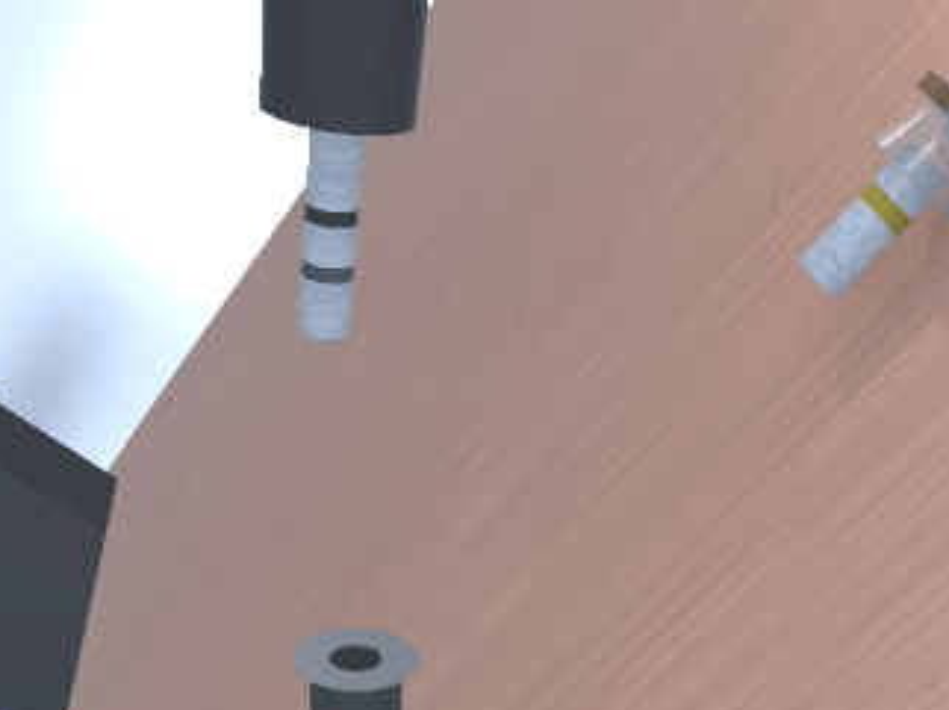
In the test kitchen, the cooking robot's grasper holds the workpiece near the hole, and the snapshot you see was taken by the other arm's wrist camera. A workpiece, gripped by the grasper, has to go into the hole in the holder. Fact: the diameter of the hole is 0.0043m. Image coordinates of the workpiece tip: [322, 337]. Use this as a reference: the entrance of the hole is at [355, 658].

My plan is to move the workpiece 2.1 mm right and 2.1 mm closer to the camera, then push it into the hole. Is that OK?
No. Tilt the workpiece's tail end 5° left and 3° farther from the camera, pivoting on its leading end. Then make that move, and push it straight in.
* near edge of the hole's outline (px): [355, 671]
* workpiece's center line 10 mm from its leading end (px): [333, 182]
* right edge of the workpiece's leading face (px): [340, 339]
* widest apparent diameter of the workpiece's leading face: 35 px
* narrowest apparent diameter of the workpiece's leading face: 12 px
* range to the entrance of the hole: 11.0 cm
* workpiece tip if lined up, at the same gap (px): [352, 347]
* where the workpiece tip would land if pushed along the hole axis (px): [329, 645]
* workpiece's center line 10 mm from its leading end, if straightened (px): [319, 179]
